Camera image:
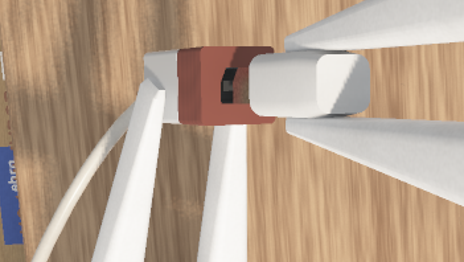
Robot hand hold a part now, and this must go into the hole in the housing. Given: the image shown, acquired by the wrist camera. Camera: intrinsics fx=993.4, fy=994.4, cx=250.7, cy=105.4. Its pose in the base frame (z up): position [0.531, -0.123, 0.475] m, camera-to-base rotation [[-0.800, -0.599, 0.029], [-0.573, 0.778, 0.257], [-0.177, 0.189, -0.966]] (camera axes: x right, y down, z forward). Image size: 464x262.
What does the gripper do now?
It's lined up and straight, so guide it straight in.
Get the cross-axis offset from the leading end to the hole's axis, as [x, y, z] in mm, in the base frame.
[0.0, 0.0, 0.0]
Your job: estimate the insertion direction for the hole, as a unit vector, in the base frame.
[0.38, 0.47, -0.79]
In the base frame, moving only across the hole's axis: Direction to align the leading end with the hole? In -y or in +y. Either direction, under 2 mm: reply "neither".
neither
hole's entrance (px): (238, 85)
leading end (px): (250, 85)
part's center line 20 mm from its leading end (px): (296, 84)
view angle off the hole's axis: 25.4°
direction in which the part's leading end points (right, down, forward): [-0.44, -0.01, 0.90]
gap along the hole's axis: 5 mm
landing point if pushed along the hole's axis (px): (238, 85)
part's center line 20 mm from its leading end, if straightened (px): (296, 84)
